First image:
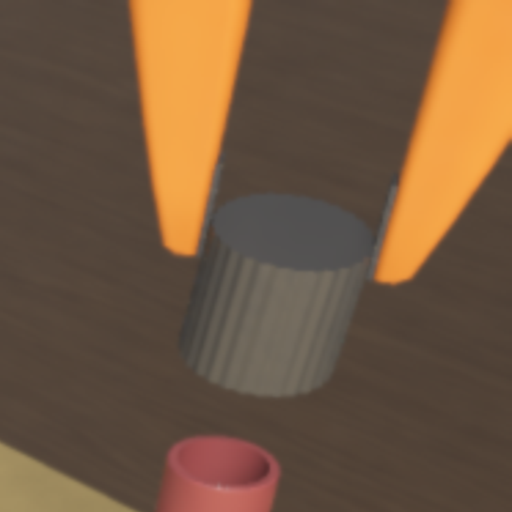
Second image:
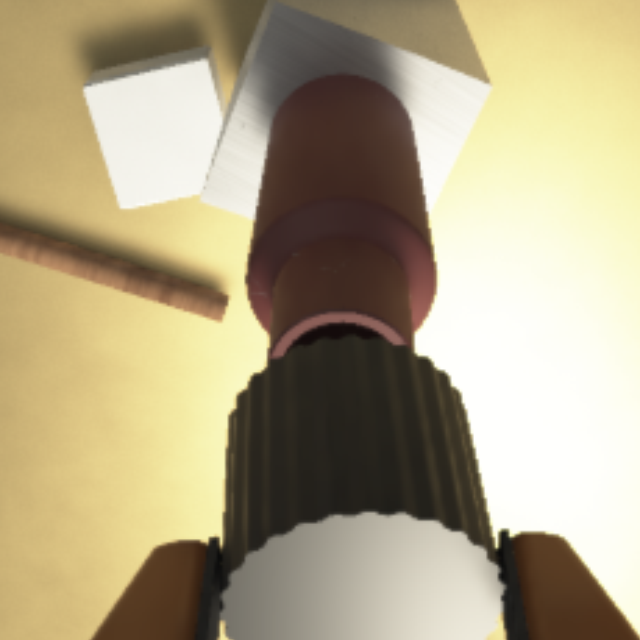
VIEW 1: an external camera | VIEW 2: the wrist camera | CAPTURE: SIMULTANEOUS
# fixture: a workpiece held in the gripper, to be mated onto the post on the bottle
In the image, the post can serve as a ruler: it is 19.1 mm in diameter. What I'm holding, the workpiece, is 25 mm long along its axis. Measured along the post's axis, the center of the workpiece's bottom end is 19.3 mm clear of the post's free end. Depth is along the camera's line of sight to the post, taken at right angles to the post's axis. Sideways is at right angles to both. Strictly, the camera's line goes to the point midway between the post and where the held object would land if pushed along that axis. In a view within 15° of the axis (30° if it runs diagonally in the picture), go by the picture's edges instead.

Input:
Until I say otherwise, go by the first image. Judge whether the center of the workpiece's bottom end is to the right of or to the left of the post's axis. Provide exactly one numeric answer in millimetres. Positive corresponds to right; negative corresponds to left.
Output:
+0.9

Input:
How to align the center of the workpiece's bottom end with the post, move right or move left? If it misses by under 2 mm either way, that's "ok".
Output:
ok

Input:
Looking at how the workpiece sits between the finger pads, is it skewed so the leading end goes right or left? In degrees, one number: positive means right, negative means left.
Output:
-3

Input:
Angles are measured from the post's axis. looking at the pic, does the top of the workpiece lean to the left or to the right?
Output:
right

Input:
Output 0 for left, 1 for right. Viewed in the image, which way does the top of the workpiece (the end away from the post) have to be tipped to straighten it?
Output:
0

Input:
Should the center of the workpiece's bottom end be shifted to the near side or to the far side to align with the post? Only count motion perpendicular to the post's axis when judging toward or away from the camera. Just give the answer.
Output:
Near side

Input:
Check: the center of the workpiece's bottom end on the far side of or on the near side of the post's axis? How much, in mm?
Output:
5.3 mm to the far side

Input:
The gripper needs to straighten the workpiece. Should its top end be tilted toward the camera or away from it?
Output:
away

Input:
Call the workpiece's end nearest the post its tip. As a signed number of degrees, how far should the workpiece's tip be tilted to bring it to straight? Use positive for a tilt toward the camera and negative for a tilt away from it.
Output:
+4°
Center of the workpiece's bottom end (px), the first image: (254, 354)
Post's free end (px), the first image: (223, 461)
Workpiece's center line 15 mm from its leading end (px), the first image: (277, 281)
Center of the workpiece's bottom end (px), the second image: (348, 434)
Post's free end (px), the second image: (341, 375)
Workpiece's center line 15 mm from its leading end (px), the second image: (356, 535)
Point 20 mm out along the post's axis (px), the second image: (341, 476)
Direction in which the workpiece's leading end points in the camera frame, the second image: [-0.07, -0.66, 0.75]
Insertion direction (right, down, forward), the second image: [-0.01, -0.60, 0.80]
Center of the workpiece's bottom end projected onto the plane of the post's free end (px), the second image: (347, 339)
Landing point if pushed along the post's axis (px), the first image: (231, 448)
